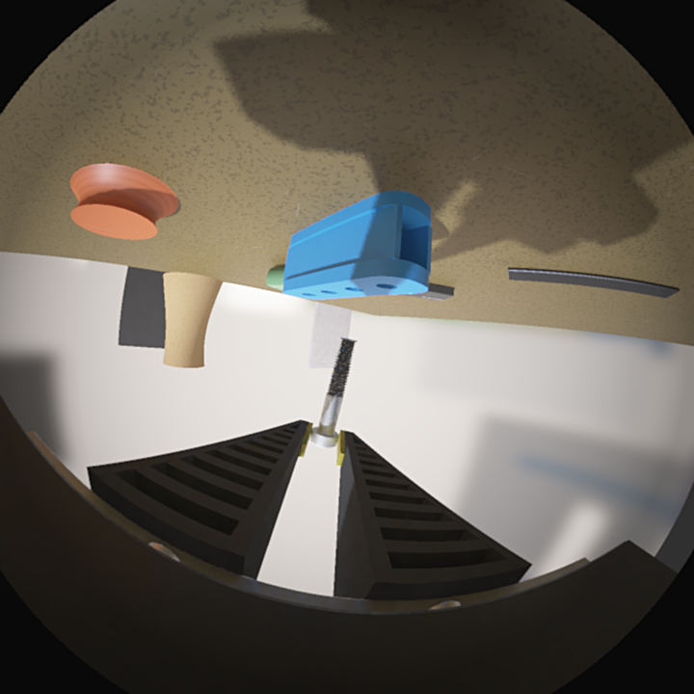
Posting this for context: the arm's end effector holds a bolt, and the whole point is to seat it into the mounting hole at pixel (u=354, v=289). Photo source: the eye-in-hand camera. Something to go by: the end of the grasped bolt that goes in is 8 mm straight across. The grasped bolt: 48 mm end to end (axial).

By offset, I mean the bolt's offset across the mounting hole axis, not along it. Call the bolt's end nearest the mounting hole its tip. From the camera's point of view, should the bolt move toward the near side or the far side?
Toward the far side.
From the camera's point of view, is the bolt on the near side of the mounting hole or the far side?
The near side.
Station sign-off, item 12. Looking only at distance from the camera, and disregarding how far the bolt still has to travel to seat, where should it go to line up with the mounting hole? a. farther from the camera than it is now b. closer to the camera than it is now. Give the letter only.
a
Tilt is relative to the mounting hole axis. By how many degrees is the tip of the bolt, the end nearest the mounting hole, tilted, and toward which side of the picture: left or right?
7° to the right
